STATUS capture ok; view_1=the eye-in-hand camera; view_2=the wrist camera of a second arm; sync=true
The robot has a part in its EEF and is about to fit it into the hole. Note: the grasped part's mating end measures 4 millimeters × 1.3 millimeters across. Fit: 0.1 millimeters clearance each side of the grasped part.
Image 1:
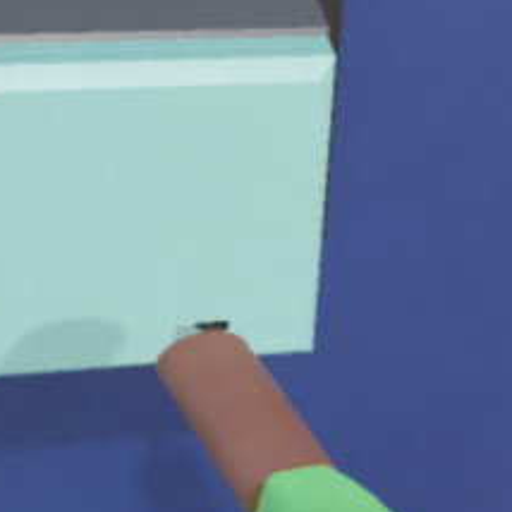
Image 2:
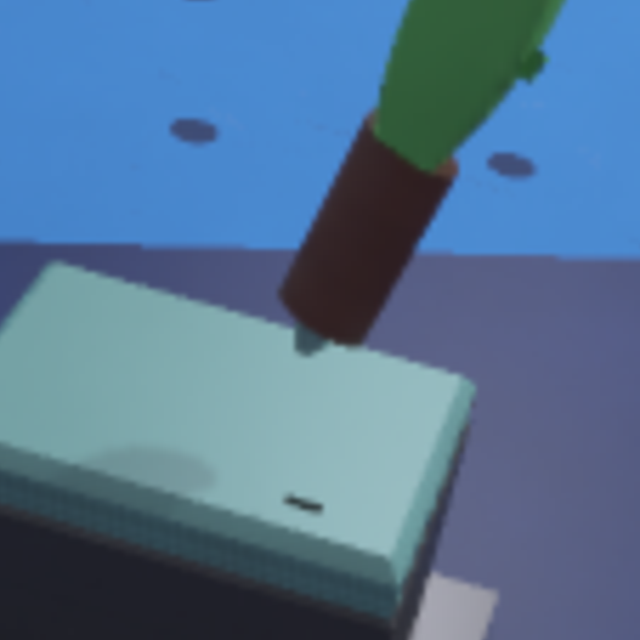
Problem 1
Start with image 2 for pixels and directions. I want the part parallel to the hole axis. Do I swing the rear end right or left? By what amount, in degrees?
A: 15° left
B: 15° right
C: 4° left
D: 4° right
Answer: A
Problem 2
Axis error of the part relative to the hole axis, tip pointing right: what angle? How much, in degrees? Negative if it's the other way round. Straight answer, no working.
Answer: -15
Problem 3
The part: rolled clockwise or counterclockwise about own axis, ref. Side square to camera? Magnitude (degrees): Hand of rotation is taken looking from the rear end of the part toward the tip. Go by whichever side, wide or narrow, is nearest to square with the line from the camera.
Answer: Unclear from this view: probably between 26° clockwise and 29° counterclockwise. I'd look again from closer, or from another side.
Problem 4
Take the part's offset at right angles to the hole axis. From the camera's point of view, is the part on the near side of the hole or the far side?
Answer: The far side.
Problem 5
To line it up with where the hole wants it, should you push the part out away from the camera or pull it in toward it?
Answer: Pull in
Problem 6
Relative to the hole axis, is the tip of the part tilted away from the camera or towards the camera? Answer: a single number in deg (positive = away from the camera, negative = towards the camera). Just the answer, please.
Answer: 4
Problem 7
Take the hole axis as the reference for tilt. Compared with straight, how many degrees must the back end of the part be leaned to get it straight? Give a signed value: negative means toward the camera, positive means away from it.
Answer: +4°
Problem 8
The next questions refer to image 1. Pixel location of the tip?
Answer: [182, 327]
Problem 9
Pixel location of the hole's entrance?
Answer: [211, 326]
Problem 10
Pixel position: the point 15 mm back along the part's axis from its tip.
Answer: [245, 421]
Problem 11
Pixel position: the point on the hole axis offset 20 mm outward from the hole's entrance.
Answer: [239, 449]
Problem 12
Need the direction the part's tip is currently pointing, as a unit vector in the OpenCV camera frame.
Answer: [-0.50, -0.56, 0.66]
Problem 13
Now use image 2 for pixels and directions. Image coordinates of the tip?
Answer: [301, 352]
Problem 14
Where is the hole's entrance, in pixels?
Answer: [304, 504]
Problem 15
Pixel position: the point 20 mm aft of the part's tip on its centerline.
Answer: [387, 190]
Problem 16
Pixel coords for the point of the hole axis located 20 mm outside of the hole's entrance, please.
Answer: [337, 334]
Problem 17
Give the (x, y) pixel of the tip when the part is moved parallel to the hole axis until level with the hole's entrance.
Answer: [285, 443]
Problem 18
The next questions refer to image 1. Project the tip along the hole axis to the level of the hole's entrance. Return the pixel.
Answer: [169, 262]
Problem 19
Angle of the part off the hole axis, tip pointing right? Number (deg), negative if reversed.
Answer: -15
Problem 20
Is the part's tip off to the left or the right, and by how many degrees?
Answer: The left, 15°
